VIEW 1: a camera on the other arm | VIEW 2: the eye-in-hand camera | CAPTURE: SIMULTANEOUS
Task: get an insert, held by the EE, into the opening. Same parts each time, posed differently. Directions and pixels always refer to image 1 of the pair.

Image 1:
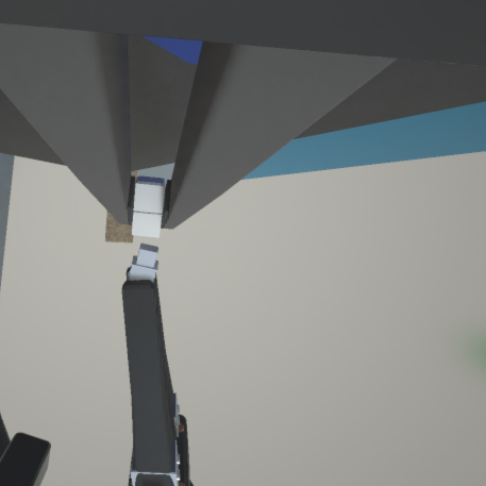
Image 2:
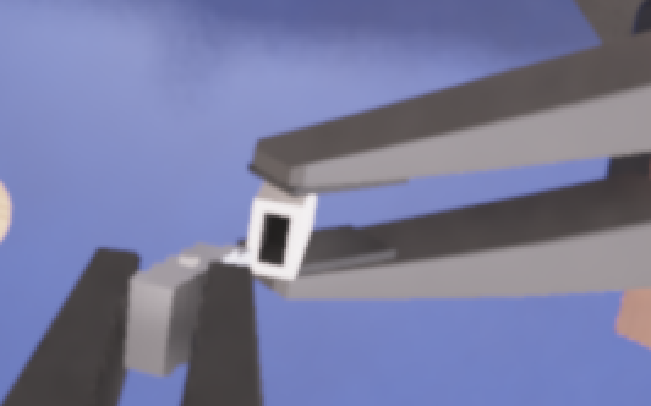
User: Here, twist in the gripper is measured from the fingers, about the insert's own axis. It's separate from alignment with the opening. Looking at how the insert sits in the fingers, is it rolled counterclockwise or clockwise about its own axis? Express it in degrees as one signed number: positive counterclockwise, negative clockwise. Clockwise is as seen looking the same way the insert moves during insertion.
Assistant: -2

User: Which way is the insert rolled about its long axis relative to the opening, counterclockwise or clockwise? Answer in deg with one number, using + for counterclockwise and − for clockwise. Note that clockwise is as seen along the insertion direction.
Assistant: 2

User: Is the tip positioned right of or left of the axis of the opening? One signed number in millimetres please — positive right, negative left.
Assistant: 2.2

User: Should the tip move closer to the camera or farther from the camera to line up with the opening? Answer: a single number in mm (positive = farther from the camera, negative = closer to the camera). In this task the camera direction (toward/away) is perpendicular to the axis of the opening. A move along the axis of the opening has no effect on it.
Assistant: -3.7

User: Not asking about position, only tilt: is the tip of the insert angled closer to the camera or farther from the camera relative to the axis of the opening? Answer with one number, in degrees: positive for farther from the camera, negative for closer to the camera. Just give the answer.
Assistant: -11
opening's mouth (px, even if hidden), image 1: (145, 232)

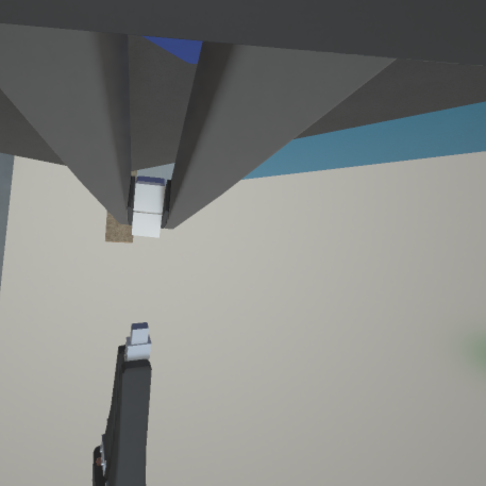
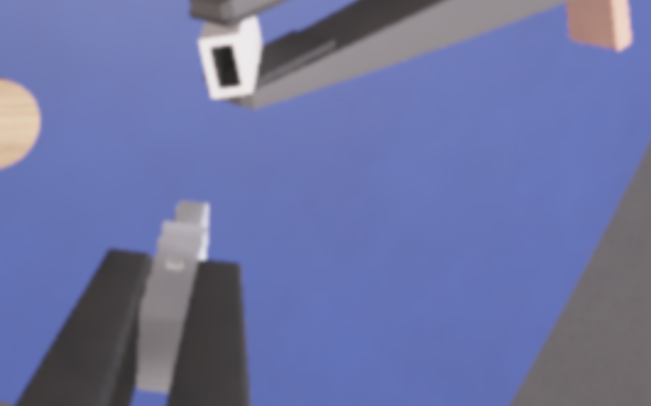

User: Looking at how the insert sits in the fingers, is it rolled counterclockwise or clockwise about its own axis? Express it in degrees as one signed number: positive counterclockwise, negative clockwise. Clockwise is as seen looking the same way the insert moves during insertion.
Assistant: 0

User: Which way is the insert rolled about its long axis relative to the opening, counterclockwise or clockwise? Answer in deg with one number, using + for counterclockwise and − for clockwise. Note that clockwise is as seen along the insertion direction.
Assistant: -15

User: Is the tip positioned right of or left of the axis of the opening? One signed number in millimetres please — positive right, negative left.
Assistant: 1.8

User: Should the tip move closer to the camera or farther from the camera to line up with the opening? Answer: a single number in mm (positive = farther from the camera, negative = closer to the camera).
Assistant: 0.0

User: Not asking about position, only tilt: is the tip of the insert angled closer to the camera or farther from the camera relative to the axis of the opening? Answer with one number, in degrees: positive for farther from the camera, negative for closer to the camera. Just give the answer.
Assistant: 0
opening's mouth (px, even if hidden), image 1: (145, 232)

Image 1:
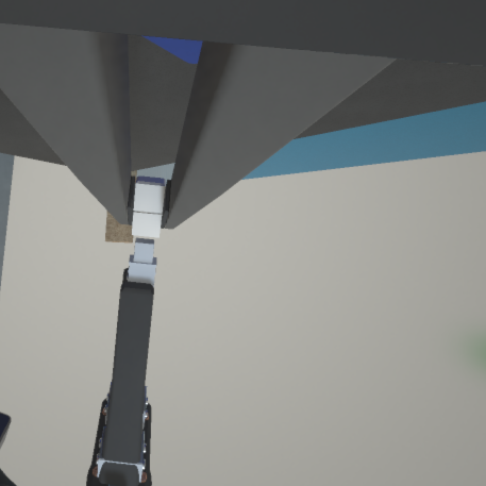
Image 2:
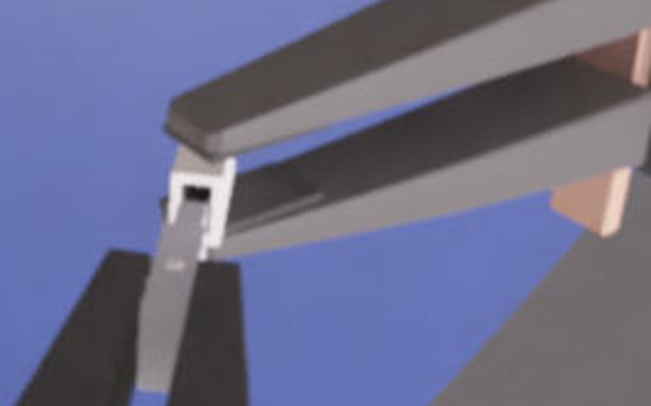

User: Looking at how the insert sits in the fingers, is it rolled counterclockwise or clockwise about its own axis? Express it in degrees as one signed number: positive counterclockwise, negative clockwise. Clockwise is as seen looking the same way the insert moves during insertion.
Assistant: 0

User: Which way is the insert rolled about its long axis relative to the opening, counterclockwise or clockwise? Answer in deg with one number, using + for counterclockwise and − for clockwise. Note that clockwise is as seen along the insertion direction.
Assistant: 0

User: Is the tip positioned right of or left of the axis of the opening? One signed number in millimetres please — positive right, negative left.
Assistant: 0.0

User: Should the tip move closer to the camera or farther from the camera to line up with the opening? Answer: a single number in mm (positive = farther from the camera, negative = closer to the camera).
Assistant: 0.0

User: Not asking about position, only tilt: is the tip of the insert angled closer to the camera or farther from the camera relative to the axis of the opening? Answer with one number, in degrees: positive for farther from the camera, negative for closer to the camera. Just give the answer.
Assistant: 0
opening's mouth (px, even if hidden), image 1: (145, 232)

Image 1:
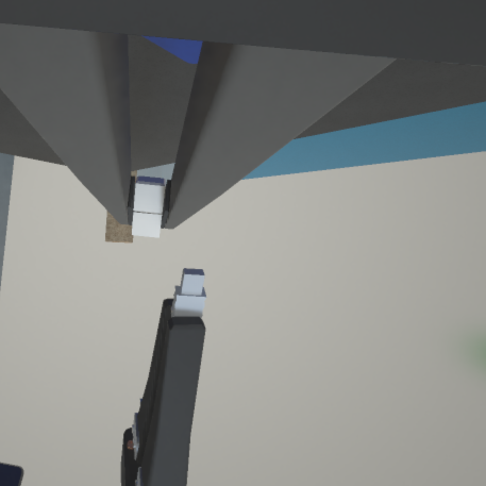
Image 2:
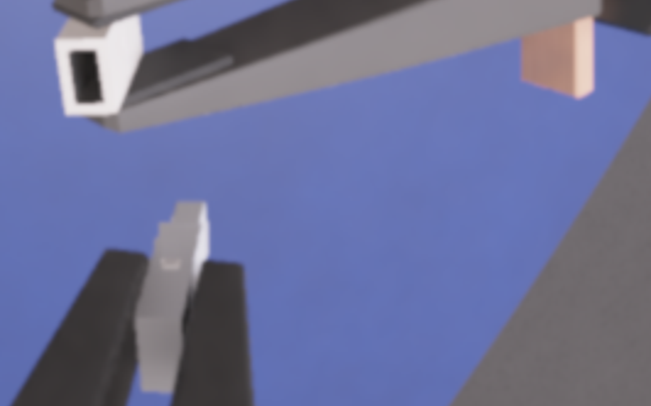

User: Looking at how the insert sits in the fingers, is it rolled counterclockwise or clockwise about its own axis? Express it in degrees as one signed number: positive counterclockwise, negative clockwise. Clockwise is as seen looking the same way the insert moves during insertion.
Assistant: 5

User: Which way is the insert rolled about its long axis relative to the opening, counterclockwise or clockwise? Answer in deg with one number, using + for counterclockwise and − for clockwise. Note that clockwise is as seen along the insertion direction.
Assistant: -4

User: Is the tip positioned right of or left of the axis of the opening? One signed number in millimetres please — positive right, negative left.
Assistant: 21.6

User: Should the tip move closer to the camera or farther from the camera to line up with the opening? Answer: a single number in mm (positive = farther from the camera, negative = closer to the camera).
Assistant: 12.2

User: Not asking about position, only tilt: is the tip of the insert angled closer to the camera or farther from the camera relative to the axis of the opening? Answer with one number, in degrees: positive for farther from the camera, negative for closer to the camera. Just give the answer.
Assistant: 0
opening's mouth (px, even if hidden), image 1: (145, 232)
